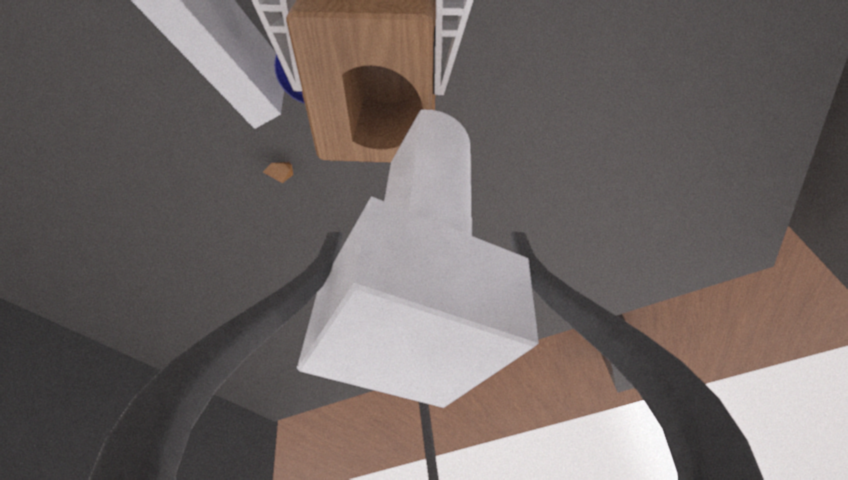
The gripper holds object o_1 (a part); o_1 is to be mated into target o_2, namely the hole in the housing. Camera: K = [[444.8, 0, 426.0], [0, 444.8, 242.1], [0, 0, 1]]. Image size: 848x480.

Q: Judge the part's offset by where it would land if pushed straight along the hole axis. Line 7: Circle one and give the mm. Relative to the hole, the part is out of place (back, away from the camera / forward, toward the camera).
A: Back, away from the camera, 8.1 mm
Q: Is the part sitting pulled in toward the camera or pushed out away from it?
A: Pushed out away from the camera, 8.1 mm.
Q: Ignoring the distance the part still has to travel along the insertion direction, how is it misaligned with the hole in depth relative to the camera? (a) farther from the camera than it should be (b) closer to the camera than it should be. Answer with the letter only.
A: a
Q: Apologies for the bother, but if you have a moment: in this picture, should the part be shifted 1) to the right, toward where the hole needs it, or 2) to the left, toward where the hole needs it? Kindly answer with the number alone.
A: 2
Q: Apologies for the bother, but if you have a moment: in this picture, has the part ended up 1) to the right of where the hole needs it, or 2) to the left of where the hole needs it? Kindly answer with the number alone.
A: 1
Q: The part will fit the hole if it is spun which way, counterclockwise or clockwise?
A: counterclockwise
